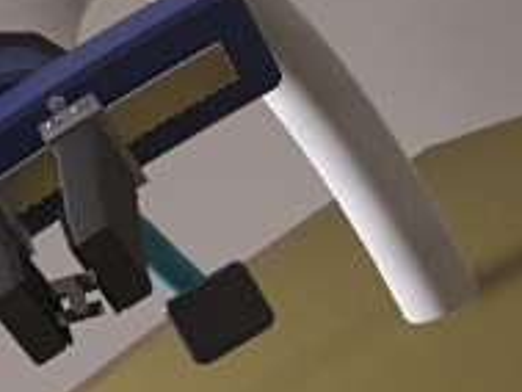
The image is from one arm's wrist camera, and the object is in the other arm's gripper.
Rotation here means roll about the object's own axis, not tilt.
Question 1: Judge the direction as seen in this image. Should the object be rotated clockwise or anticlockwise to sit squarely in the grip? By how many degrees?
17.6 degrees anticlockwise
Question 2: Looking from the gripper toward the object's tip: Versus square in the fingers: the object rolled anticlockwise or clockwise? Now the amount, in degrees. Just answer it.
17.6 degrees anticlockwise
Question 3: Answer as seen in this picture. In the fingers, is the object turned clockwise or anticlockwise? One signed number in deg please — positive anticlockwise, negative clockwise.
-17.6
